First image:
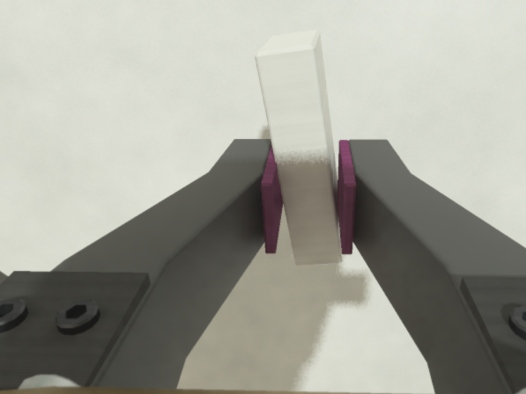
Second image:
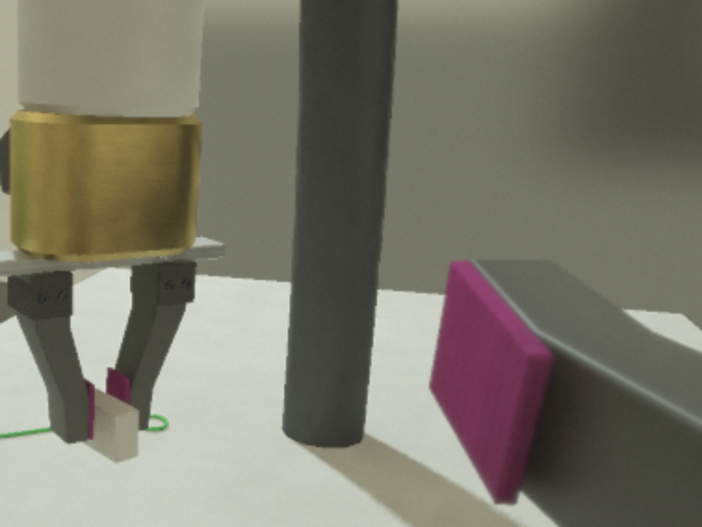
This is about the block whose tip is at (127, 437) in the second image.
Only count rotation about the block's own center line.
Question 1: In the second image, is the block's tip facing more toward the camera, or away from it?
Toward

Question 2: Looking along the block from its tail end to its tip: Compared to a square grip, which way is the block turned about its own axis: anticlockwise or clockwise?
Clockwise
